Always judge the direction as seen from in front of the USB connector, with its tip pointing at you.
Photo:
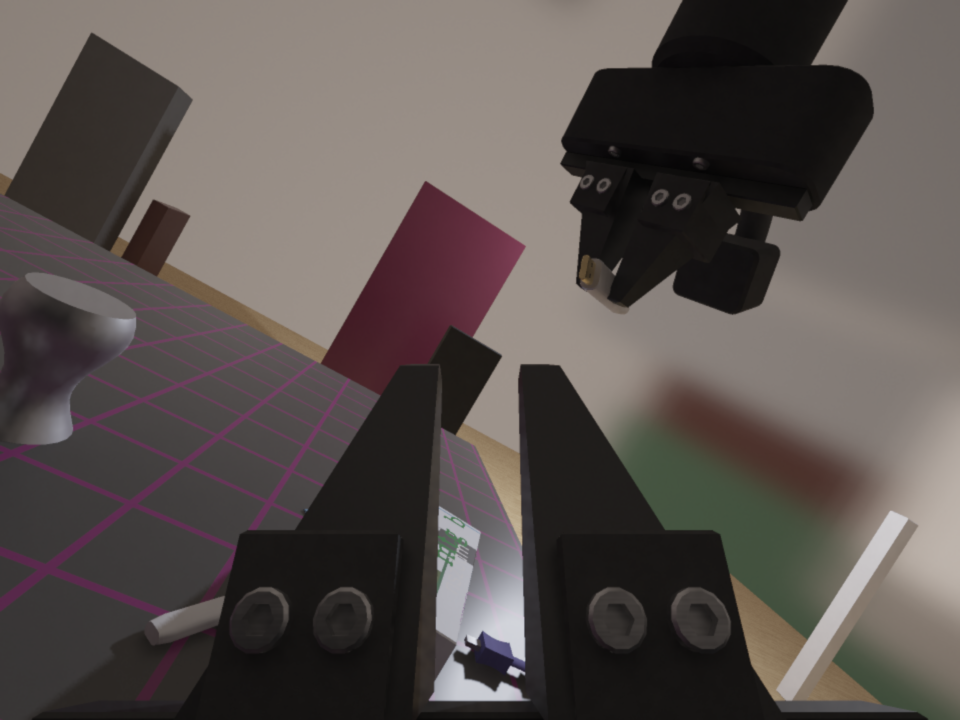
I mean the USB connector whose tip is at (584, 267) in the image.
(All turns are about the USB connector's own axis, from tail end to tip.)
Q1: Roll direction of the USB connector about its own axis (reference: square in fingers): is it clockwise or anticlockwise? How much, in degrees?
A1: 20 degrees anticlockwise
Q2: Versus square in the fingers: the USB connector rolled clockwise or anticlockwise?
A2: Anticlockwise
